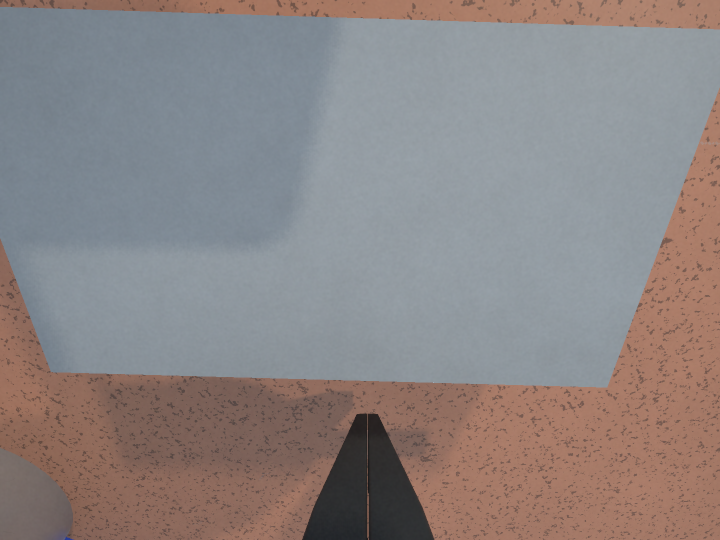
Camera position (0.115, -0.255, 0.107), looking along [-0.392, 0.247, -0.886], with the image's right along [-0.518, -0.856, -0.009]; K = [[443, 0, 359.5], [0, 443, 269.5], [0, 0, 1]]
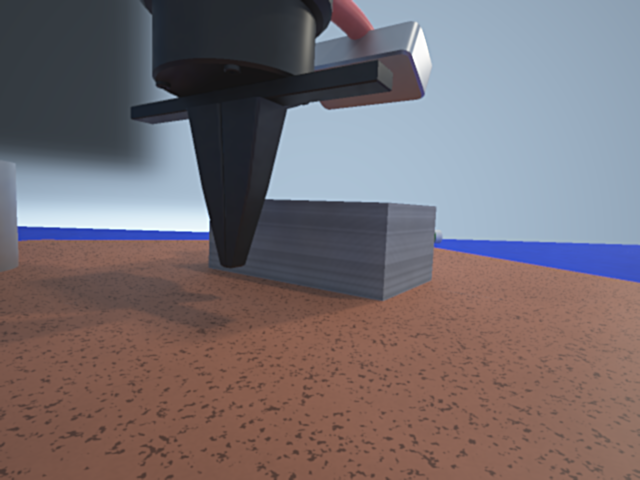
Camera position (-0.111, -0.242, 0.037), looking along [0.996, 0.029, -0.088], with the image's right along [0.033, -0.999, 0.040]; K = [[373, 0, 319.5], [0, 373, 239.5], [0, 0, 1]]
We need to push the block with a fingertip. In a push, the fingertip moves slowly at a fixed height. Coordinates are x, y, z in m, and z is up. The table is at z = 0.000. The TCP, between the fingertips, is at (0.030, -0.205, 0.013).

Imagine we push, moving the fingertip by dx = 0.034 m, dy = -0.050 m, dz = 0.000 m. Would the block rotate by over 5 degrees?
Yes.
